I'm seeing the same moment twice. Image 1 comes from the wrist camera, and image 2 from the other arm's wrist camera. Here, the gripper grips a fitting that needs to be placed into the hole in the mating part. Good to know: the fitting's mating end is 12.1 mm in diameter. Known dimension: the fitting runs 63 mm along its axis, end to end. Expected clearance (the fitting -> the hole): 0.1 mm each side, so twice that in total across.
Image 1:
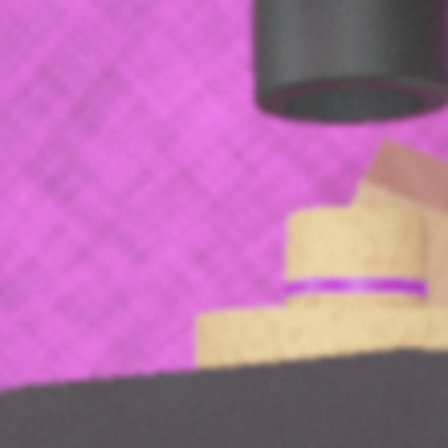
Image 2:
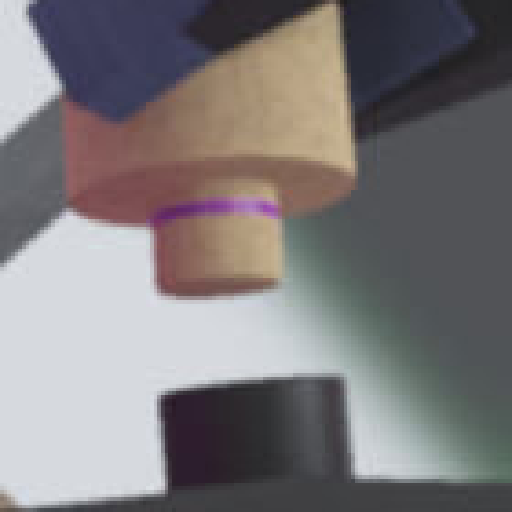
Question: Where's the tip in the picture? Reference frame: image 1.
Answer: [356, 216]
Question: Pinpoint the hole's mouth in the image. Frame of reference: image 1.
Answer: [354, 105]
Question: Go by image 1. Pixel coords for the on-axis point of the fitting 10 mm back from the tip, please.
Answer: [356, 333]
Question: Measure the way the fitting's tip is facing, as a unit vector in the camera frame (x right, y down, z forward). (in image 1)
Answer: [0.00, -0.98, 0.20]
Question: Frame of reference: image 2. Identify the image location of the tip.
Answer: [219, 288]
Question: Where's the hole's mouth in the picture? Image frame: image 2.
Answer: [250, 385]
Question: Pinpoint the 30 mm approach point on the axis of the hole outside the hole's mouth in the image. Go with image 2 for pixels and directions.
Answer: [221, 73]
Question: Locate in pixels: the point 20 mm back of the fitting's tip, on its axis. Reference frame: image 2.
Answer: [203, 85]
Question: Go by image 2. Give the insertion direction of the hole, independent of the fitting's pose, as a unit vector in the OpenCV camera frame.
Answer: [0.10, 0.99, -0.14]
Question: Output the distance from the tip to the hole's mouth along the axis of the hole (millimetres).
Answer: 9.4 mm
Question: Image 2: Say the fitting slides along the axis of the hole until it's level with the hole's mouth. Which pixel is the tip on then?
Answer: [228, 388]
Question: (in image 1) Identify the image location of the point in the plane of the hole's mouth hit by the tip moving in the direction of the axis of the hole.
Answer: [354, 110]
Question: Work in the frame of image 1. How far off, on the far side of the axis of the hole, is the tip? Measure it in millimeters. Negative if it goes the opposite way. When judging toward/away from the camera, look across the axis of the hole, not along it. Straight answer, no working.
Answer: 2.2
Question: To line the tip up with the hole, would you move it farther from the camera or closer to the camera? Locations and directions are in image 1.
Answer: closer
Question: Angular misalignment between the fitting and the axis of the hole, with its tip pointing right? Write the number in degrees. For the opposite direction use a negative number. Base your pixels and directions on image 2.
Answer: -1
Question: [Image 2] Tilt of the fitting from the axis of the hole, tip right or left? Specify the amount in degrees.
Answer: left, 1°
